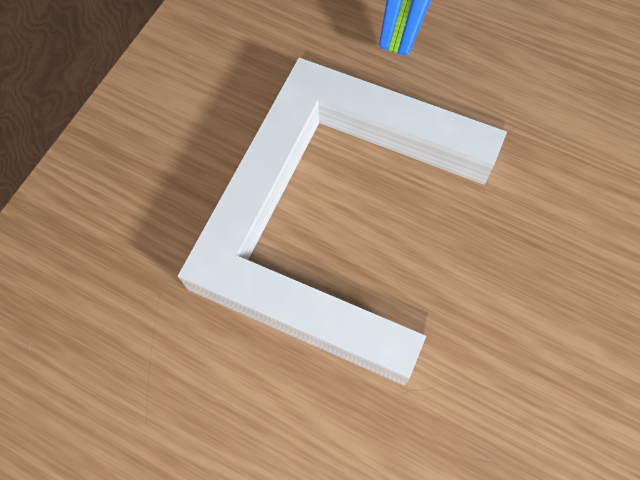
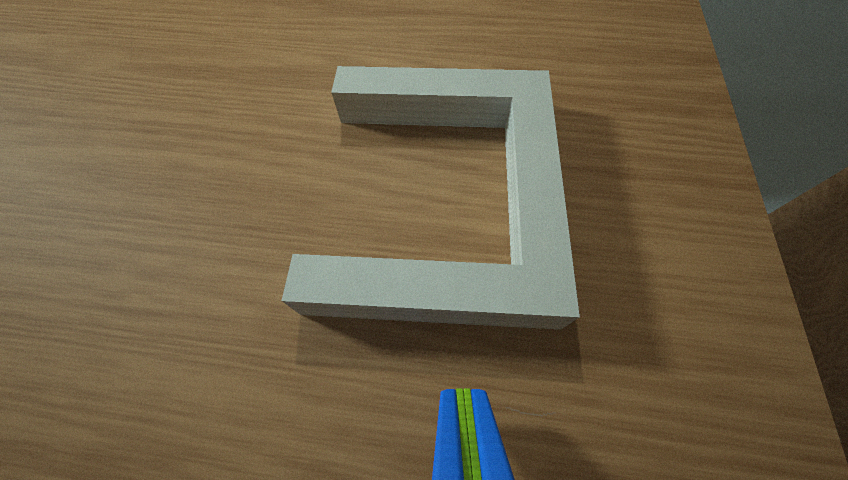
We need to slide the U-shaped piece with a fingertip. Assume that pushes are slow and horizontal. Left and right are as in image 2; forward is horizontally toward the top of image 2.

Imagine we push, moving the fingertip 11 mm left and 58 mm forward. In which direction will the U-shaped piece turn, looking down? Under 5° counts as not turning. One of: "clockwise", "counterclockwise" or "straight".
clockwise

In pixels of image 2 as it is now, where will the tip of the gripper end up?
[429, 243]

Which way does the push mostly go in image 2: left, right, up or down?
up

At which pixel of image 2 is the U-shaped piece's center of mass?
[463, 182]

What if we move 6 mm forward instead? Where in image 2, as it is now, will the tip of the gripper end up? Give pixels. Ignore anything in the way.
[462, 378]

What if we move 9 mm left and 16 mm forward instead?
[436, 347]
